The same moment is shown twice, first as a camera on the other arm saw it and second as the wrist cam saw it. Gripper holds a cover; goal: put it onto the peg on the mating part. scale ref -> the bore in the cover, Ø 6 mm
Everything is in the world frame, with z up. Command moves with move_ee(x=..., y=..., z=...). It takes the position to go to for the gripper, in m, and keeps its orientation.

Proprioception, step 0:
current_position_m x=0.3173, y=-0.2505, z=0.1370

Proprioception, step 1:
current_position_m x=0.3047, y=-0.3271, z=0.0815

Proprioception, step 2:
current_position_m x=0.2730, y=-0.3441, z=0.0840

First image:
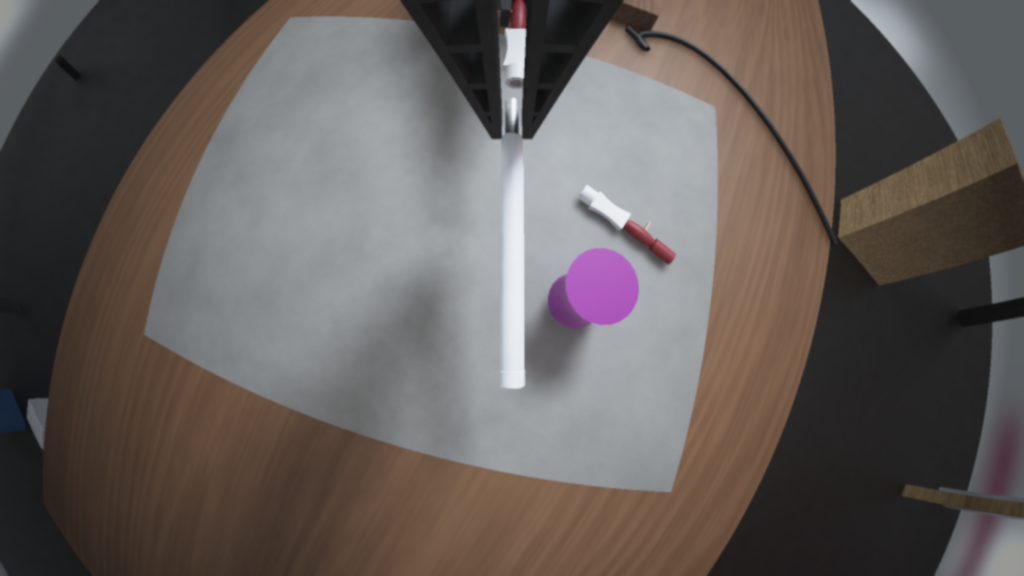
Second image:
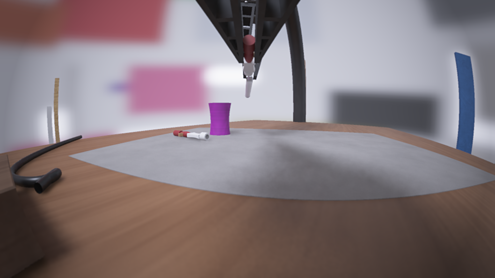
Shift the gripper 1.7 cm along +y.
move_ee(x=0.2730, y=-0.3271, z=0.0840)
